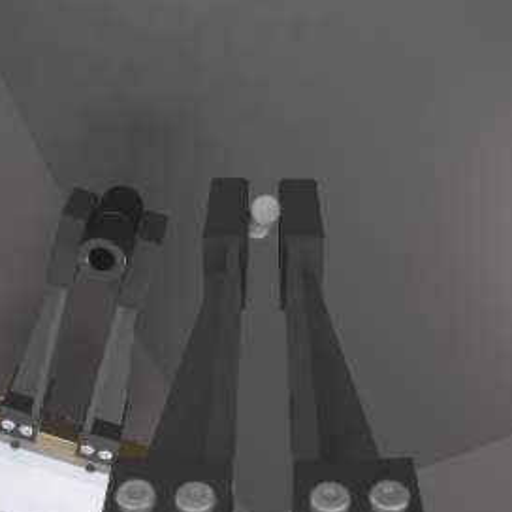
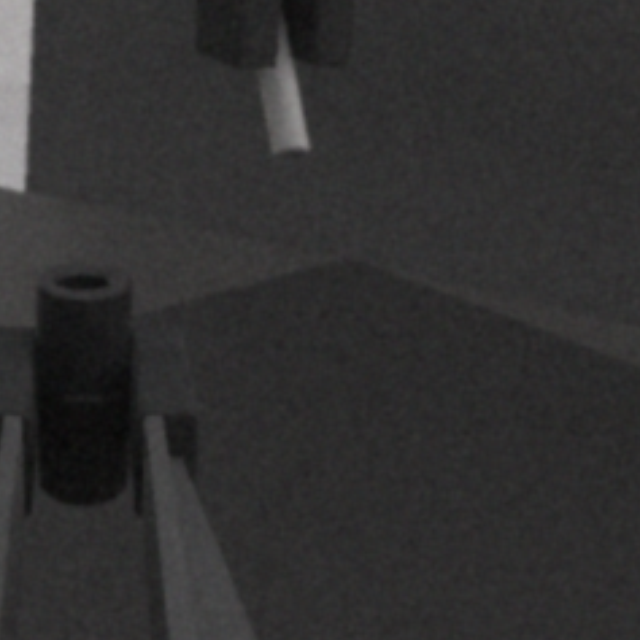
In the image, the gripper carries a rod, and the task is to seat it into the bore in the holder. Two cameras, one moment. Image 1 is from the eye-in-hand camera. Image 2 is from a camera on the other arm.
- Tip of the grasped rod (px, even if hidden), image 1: (256, 226)
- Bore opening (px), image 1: (100, 260)
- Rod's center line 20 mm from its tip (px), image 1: (261, 218)
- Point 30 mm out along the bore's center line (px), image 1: (81, 312)
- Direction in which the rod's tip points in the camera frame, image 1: [-0.07, 0.20, 0.98]
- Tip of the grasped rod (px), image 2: (291, 155)
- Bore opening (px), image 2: (83, 279)
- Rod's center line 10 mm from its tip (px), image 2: (283, 109)
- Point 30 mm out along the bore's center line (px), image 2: (83, 105)
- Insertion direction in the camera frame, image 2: [0.00, 0.93, 0.36]
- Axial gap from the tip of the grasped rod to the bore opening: 12.9 mm
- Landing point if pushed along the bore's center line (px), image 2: (287, 215)
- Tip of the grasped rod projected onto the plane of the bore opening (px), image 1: (257, 206)
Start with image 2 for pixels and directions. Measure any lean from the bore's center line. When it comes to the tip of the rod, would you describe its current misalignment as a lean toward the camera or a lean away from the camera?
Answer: Toward
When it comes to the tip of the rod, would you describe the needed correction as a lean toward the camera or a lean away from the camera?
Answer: Away
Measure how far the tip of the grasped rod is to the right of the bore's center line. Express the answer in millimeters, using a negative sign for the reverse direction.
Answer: 37.6
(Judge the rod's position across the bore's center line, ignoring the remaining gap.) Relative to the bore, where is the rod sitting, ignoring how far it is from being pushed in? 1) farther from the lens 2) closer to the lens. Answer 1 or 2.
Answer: 1
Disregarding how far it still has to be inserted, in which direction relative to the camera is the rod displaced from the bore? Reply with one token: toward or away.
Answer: away
